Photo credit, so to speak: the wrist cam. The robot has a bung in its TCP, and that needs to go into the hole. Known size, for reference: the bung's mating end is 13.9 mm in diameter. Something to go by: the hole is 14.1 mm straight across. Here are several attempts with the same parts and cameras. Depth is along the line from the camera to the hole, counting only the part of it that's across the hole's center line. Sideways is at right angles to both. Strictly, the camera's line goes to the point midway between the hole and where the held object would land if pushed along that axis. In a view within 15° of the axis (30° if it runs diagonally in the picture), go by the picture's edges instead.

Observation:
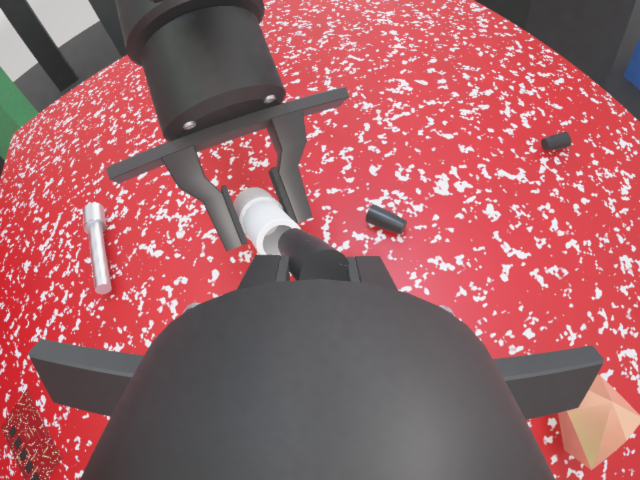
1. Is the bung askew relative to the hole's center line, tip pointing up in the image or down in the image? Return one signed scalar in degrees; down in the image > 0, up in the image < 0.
3

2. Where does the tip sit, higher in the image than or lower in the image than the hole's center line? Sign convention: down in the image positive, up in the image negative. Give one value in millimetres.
-5.6

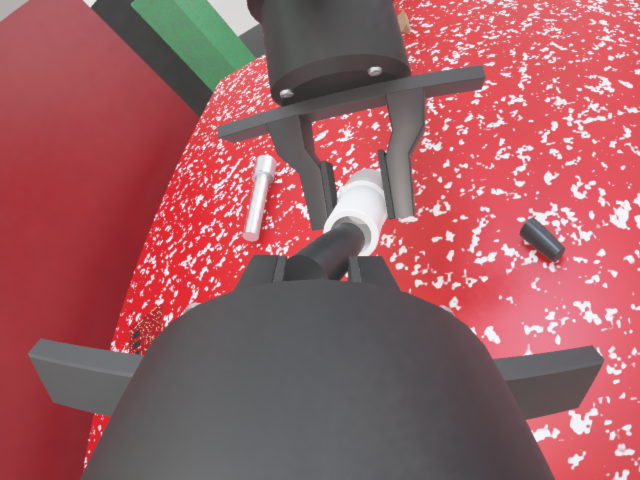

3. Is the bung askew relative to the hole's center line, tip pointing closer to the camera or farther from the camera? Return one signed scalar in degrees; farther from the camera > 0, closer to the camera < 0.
-7

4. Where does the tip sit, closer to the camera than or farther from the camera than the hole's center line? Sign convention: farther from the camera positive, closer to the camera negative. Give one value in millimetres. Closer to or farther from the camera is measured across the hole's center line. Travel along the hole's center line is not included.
0.0

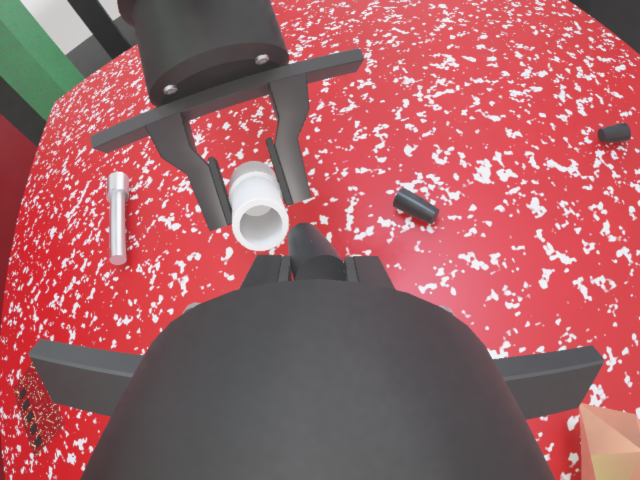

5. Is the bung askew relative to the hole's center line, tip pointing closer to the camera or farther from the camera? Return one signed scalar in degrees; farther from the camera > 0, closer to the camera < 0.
0

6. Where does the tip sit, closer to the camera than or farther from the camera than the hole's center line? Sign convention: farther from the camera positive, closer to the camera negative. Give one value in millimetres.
8.8

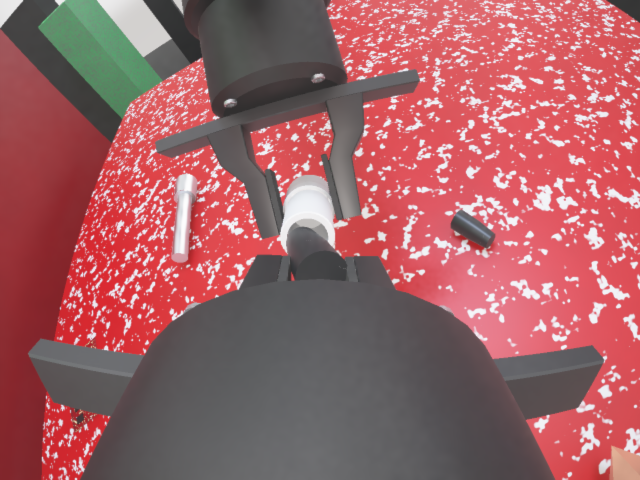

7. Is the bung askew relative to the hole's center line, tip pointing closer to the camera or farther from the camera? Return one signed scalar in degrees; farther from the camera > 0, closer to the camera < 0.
4

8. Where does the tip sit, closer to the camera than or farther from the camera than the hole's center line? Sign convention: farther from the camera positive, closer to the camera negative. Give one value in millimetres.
1.1

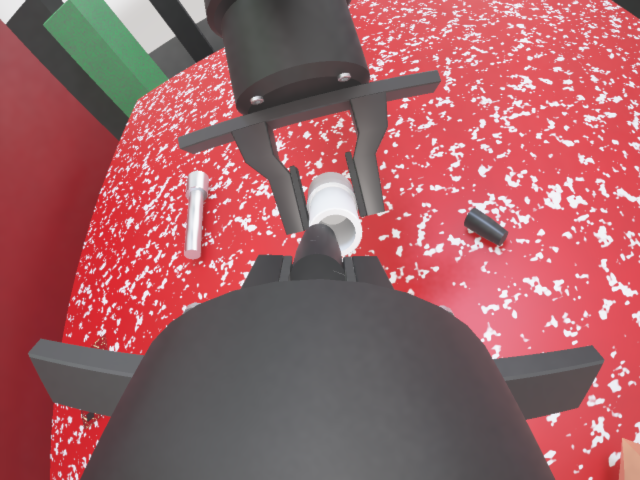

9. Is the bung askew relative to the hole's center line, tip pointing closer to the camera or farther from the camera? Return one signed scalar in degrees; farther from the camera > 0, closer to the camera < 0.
0

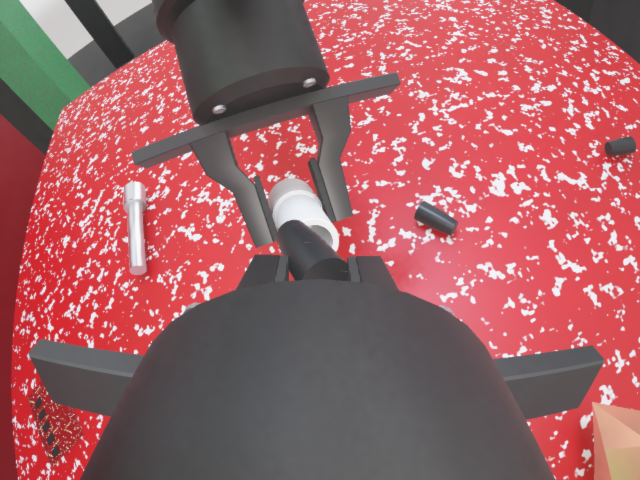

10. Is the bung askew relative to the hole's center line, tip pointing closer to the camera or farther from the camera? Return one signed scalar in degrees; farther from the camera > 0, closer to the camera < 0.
-10

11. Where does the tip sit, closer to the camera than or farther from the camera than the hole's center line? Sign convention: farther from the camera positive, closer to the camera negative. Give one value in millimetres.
-7.1

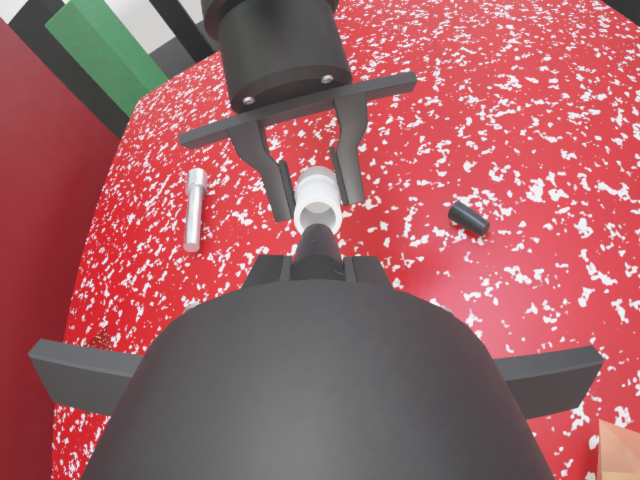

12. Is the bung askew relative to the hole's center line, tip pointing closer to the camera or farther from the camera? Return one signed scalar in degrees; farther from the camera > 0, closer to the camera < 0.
0

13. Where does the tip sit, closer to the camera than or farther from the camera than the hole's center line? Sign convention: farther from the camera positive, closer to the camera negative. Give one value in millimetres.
0.0

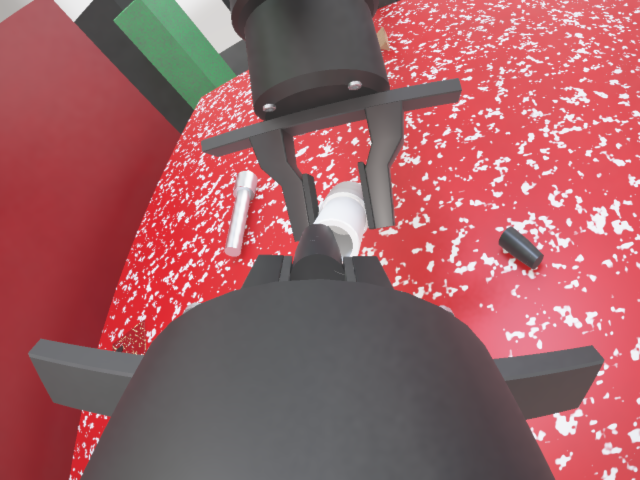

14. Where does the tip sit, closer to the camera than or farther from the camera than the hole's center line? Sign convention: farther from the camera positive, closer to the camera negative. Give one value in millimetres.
-0.7
